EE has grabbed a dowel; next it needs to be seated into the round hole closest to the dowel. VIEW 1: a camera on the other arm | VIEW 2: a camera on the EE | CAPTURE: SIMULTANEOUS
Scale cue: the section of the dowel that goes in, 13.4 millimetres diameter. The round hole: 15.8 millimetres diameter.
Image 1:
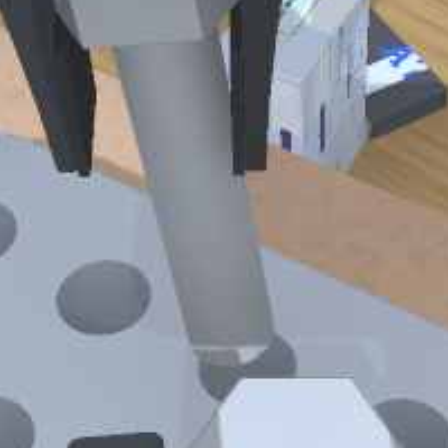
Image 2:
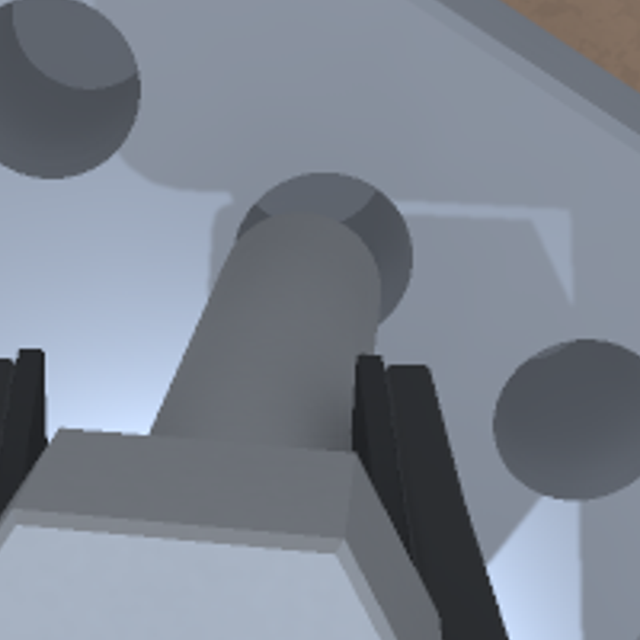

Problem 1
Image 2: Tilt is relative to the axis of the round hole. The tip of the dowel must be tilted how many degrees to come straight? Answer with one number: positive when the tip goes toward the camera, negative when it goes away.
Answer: +3°
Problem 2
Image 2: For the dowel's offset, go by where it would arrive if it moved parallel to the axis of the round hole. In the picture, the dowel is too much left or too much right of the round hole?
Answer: Too much left
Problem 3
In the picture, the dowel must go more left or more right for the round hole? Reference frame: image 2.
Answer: More right
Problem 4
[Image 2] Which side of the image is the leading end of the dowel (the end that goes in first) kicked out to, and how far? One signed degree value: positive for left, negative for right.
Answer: -5°
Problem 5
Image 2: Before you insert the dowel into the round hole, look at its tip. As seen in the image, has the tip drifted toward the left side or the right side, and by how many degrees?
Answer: The right side, 5 degrees
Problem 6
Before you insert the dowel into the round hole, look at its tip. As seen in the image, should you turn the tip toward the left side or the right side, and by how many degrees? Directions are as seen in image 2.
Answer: The left side, 5 degrees
